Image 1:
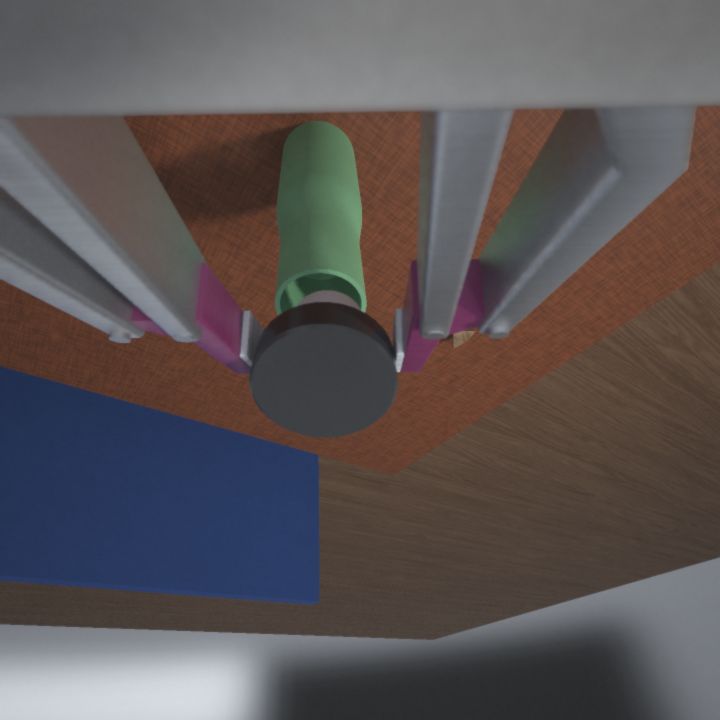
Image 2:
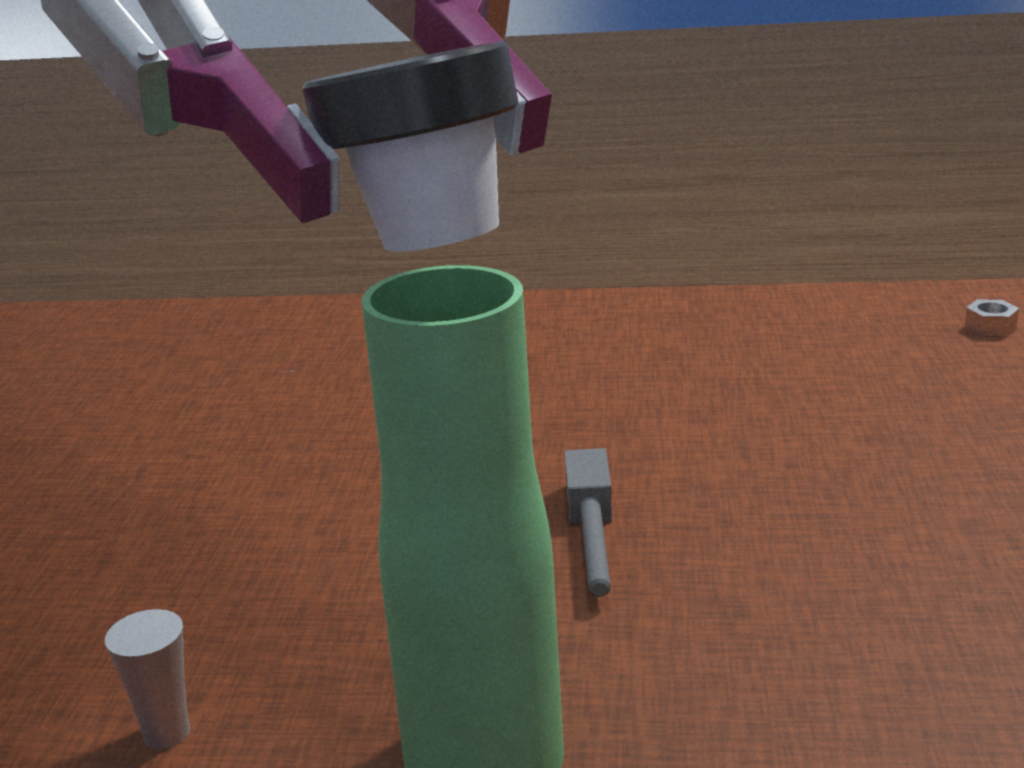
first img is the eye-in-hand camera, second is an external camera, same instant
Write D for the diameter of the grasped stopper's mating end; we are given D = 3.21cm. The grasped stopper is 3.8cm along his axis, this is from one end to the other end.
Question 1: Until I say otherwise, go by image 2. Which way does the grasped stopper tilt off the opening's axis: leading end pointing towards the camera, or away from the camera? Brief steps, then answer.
If it were straight, the grasped stopper would be seen about 71° from end-on
It's seen about 81° from end-on
Its rear end leans 81 - 71 = 10° away from the camera, so its leading end points towards the camera
Answer: towards

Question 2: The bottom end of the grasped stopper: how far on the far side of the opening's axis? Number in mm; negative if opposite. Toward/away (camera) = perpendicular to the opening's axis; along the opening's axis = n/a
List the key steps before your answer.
Image 2: leading end at (441, 235), opening at (442, 293)
Image 1: leading end at (328, 321), opening at (321, 306)
Let g be the gap along the axis, d the offset away from image 2's camera, and s the offset to the right in image 2
s ≈ 1.0 mm
In image 2 it looks 12.8 mm out along the axis: 0.93 g + 0.36 d = 12.8
In image 1 it looks 5.6 mm out along the axis: 0.66 g - 0.69 d + 0.29 s = 5.6
Solving: g = 12.2 mm, d = 4.0 mm
Answer: +4.0

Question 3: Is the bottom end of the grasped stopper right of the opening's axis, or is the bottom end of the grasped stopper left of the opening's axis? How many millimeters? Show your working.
Leading end at (441, 235), opening at (442, 293)
Gap along the axis ≈ 12.2 mm
Pushed straight in, it lands at (446, 287)
Its miss has a component of 4.7 px right
Scale that way ≈ 4.45 px/mm
Offset = 4.7 / 4.45 = 1.1 mm
Answer: 1.1 mm right

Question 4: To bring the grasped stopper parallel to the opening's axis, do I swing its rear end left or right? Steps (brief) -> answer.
Leading end at (441, 235)
30 mm back along its center line: (412, 100)
If it were straight, that would be at (429, 101)
The difference has a component of 17.5 px left
At about 4.68 px/mm, that's 17.5 / 4.68 = 3.7 mm
Its rear end leans asin(3.7 / 30) = 7° that way, so its leading end points right
Answer: right
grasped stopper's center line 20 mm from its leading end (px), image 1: (326, 352)
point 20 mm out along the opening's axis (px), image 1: (321, 342)
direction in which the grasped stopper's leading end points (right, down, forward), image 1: [-0.04, -0.60, 0.80]
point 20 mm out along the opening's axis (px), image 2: (434, 207)
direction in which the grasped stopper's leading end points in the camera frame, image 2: [0.20, 0.94, 0.27]
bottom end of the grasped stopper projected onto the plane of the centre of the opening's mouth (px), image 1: (327, 299)

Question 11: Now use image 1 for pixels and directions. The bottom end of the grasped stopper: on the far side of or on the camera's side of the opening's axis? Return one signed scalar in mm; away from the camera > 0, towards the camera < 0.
-3.2

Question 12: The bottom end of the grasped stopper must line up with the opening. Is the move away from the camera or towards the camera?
away

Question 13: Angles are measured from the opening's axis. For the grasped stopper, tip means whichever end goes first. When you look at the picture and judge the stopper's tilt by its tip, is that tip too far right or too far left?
The tip is too far right.

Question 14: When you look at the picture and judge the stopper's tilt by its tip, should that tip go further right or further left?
The tip should go further left.
